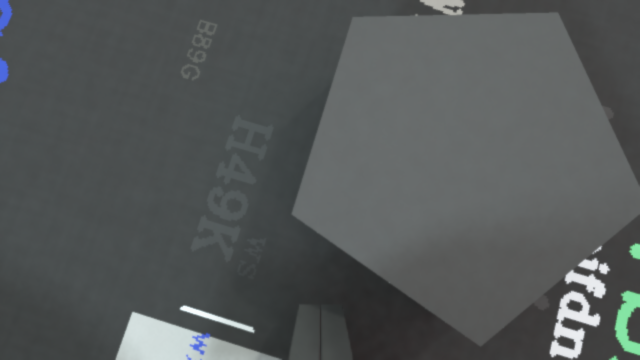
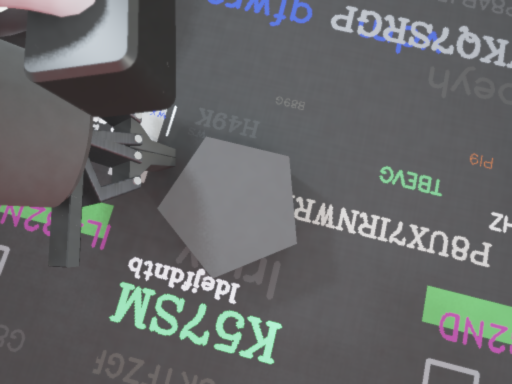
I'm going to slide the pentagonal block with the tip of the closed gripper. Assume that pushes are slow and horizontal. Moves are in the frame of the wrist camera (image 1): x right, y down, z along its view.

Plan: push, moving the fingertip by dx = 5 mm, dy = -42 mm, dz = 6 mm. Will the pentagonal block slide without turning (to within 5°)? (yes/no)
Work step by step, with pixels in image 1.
The push goes from [320, 330] to [335, 184].
In image 1, it goes mostly up.
The center of mass is at [444, 165]. Projected to the push's height, it's at [435, 170].
The push's line passes left of the center of mass.
Pushing up, left of the center of mass, turns it clockwise.
Answer: no
